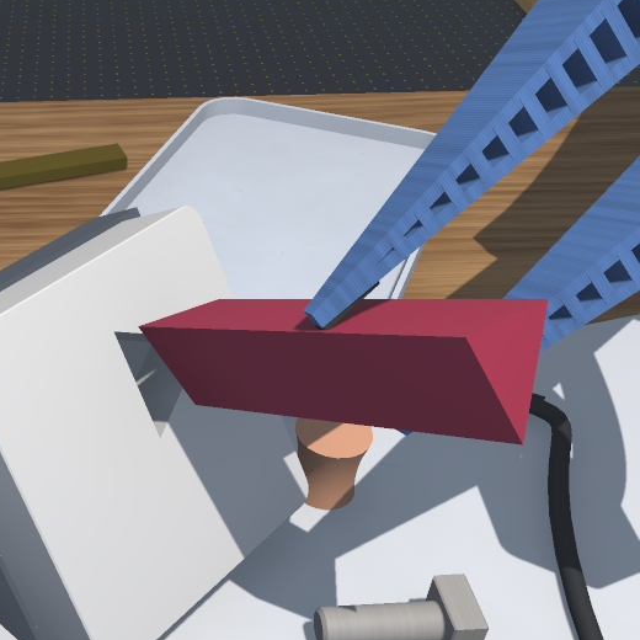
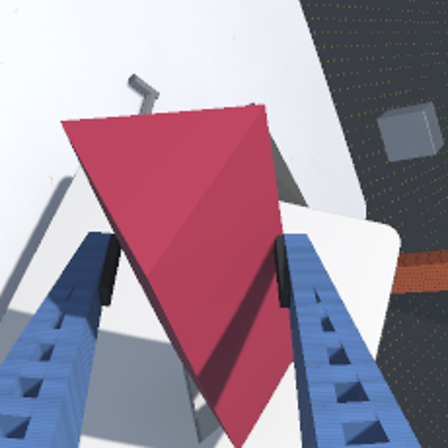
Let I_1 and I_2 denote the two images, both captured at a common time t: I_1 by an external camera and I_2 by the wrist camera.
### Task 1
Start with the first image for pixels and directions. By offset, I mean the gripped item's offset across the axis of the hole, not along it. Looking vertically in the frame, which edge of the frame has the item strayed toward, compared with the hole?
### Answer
The top edge

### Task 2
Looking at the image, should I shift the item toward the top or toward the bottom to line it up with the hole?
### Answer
Shift it toward the bottom of the image.

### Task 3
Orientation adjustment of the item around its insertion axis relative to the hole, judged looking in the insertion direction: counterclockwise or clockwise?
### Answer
clockwise

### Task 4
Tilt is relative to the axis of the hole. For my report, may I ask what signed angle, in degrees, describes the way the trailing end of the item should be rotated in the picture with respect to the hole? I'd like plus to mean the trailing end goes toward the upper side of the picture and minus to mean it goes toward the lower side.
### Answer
+5.1°

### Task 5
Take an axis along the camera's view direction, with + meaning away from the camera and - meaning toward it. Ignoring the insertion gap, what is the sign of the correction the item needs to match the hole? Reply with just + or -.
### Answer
-

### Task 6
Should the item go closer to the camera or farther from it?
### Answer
Closer
